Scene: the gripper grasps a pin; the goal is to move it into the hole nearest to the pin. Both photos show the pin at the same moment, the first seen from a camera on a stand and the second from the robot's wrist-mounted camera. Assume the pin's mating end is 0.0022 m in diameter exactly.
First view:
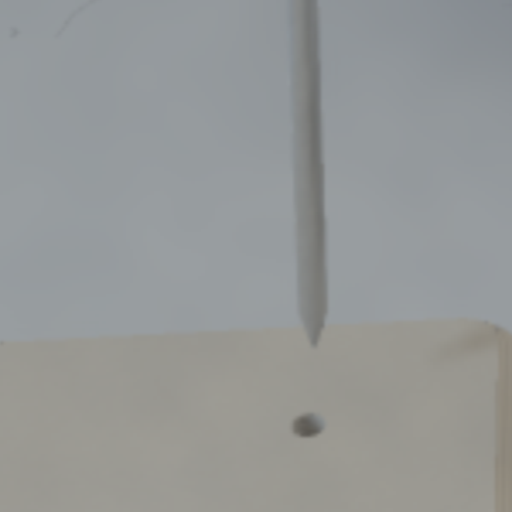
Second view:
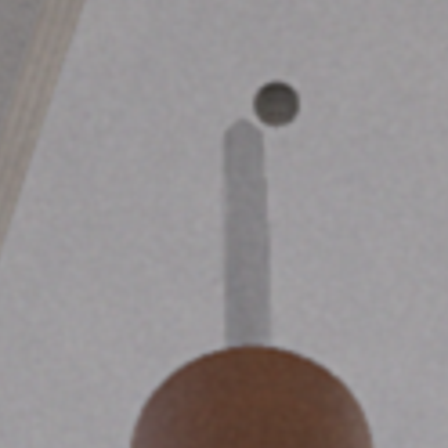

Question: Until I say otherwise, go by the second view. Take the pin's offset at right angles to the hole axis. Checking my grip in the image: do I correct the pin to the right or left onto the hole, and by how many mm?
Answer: Right, 1.9 mm
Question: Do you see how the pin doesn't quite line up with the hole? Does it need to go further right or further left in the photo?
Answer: It needs to go further right.
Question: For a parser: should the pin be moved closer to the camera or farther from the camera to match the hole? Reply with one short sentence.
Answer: It should be moved farther from the camera.
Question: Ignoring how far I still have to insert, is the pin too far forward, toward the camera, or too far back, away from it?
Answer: It's too far forward.
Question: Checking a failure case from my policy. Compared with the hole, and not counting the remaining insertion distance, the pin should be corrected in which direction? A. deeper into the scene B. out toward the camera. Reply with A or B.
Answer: A
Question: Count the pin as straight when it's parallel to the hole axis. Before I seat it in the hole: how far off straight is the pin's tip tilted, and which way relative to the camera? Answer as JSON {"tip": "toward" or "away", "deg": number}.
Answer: {"tip": "away", "deg": 3}
